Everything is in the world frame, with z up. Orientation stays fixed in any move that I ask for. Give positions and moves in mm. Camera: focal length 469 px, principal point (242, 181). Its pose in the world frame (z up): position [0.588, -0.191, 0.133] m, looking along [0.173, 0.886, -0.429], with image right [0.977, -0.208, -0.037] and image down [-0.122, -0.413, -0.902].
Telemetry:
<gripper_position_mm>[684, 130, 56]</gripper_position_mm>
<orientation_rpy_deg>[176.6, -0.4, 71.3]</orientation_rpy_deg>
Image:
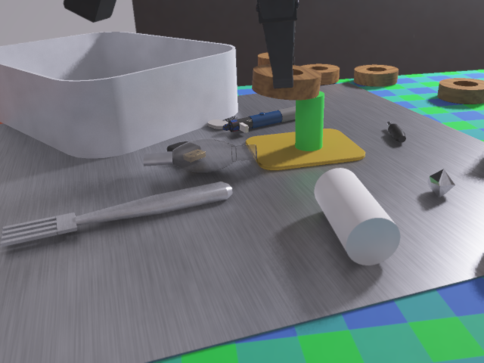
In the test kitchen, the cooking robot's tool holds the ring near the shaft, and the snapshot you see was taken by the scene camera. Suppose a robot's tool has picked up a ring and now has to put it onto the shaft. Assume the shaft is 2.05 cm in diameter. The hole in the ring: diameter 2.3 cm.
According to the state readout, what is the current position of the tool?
[684, 130, 56]
